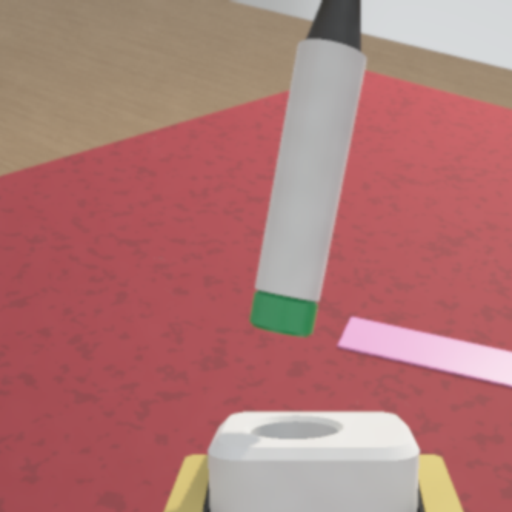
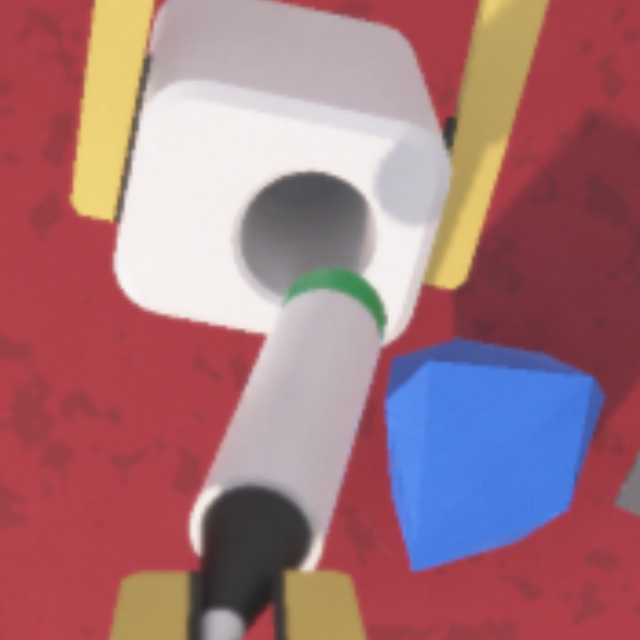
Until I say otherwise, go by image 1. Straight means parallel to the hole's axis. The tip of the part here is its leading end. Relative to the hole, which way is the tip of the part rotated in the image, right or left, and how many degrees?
Left, 11 degrees
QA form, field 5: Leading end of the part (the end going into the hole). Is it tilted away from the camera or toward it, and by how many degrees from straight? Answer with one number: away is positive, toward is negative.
-2°
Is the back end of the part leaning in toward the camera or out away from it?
away
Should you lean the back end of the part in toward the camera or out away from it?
toward
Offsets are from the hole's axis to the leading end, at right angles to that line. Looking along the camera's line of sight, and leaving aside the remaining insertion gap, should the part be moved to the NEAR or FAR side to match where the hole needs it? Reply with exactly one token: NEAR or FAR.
NEAR
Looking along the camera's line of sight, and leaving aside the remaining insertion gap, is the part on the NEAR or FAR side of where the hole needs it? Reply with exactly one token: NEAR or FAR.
FAR
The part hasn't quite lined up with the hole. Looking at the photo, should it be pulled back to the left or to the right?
It should be pulled back to the right.
